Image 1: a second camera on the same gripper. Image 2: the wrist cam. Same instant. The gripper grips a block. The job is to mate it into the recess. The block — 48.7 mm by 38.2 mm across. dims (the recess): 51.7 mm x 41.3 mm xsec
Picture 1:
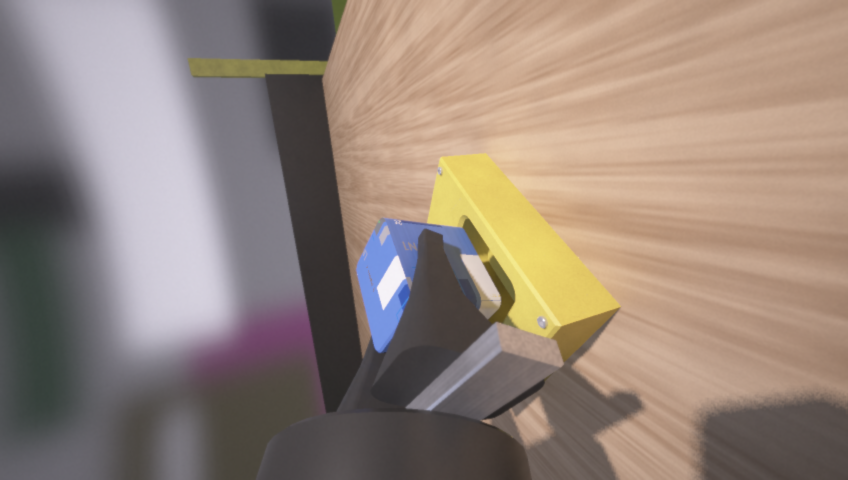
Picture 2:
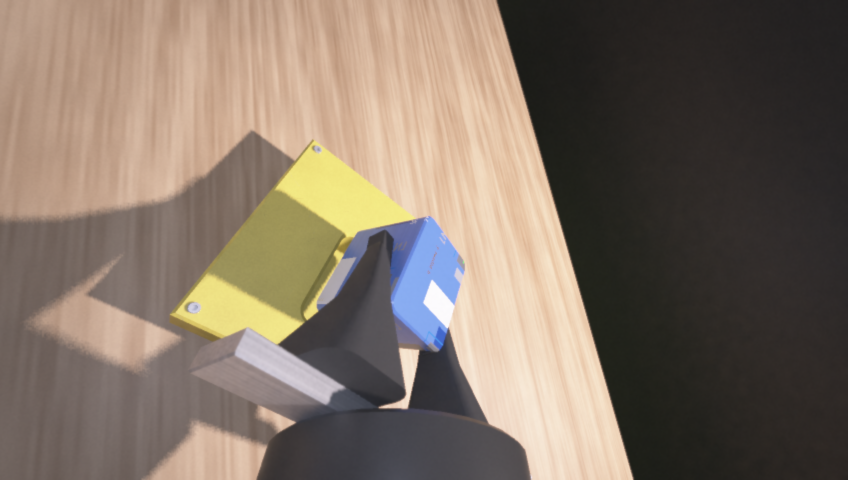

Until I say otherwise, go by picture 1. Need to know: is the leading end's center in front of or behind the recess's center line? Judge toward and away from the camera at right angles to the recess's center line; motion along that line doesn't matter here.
behind

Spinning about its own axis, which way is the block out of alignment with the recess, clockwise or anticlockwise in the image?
It's out clockwise.

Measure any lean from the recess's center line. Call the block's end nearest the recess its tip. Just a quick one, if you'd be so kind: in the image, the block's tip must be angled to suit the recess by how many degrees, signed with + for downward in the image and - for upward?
-11°

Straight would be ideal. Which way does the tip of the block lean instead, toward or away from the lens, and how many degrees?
Away from the lens, 15°

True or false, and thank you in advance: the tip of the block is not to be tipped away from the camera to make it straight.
True
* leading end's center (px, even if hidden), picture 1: (461, 283)
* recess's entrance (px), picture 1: (475, 276)
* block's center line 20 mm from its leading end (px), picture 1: (428, 283)
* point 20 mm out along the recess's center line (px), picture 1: (440, 285)
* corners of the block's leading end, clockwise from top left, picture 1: (461, 225), (503, 302), (461, 344), (430, 270)
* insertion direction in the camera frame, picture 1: [0.92, -0.16, 0.34]
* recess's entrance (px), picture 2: (358, 289)
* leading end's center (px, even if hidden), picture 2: (362, 286)
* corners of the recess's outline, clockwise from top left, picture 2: (348, 231), (405, 269), (370, 353), (299, 315)
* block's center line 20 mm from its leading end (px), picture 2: (391, 284)
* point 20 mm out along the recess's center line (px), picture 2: (377, 282)
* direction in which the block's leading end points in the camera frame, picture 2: [-0.80, 0.13, 0.59]
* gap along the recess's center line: 8 mm
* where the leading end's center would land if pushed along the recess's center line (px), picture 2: (355, 289)
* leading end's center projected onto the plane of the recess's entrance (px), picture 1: (475, 280)

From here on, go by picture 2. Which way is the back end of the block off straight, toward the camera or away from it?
Away from the camera, by 13°.

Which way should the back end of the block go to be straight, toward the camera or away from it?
Toward the camera, by 13°.
